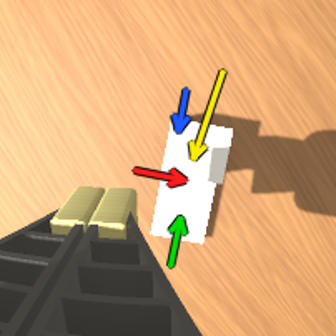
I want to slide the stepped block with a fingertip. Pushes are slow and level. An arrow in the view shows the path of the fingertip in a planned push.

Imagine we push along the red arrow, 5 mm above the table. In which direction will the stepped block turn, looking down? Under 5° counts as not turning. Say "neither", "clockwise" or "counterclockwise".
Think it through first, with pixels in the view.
The push goes from (135, 170) to (184, 180).
In the view, it goes mostly right.
The center of mass is at (191, 166).
The push's line passes below the center of mass.
Pushing right, below the center of mass, turns it counterclockwise.
Answer: counterclockwise
